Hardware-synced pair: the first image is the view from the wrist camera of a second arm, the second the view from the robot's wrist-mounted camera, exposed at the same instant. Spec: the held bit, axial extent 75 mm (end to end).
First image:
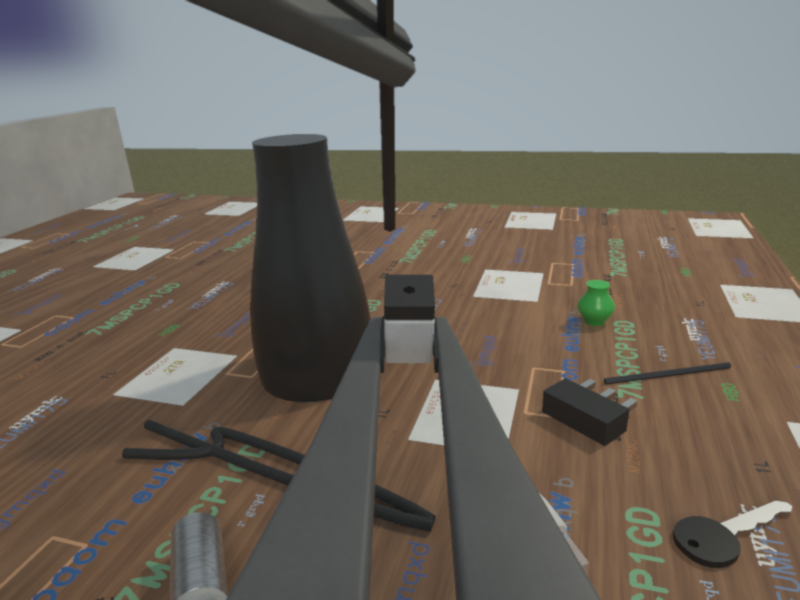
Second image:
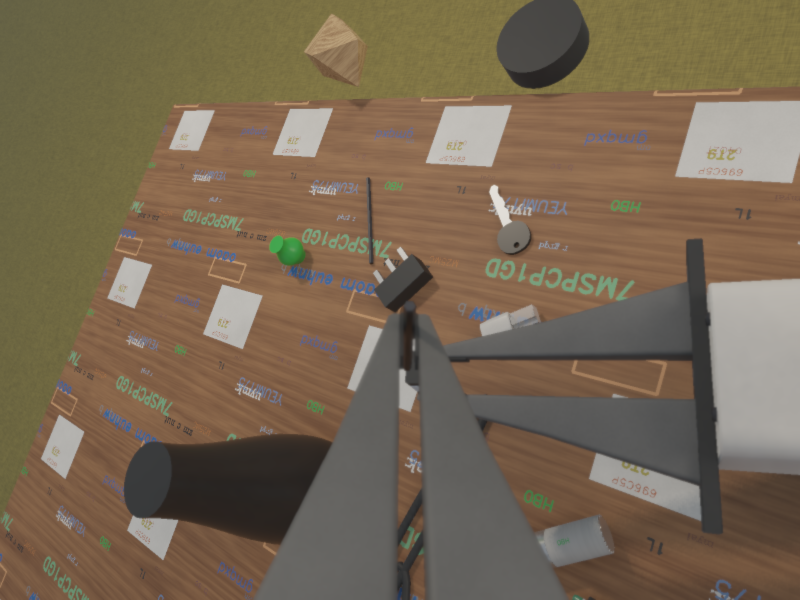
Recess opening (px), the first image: (409, 289)
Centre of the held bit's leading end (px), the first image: (389, 227)
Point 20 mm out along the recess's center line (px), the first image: (410, 232)
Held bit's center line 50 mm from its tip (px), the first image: (386, 63)
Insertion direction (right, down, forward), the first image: [0.00, 0.77, 0.63]
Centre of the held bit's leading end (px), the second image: (407, 367)
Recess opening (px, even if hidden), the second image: (422, 367)
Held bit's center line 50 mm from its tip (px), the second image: (408, 331)
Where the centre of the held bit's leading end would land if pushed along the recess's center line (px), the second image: (420, 379)
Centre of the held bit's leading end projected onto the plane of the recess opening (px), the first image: (390, 289)

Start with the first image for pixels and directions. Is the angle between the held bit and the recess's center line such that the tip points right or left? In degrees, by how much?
0°

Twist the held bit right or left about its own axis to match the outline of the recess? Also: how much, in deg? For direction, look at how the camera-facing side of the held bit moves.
Unclear from this view: probably between 16° left and 14° right. I'd look again from closer, or from another side.

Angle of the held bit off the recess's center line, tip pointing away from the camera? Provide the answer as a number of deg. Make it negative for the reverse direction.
17

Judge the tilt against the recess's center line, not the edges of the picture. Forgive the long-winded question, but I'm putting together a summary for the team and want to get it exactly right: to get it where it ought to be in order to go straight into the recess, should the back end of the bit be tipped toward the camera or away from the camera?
Away

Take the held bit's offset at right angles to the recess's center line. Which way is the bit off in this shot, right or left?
It's off to the left.

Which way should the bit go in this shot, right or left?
It should go right.

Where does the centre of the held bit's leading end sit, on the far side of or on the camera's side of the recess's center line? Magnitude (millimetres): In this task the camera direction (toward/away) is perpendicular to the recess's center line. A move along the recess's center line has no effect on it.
Far side, 0.3 mm

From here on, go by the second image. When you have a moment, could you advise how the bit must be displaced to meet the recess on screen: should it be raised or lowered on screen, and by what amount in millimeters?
Raised, 5.5 mm
